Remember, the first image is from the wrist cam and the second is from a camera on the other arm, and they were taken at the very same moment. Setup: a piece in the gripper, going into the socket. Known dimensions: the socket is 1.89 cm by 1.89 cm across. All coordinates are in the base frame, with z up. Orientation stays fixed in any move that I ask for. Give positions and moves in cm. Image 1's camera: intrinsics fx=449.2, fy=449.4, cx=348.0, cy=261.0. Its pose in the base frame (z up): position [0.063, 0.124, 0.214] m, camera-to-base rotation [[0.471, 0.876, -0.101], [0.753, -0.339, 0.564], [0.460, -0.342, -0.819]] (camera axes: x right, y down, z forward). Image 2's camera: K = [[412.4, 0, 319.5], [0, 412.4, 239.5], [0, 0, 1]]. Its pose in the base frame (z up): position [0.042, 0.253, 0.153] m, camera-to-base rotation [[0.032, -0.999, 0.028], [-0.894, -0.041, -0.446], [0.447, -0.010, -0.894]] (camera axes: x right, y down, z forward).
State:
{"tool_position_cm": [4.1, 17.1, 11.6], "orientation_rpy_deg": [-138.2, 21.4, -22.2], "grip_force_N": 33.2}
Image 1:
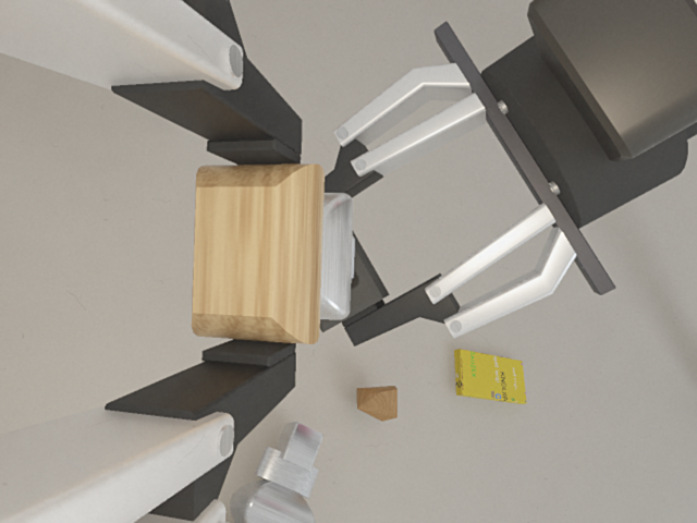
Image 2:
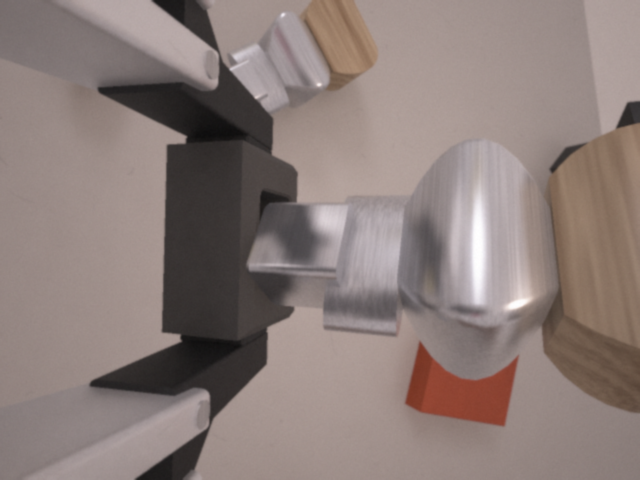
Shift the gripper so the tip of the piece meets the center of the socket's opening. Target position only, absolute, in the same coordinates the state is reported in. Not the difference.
[4.6, 16.8, 11.3]
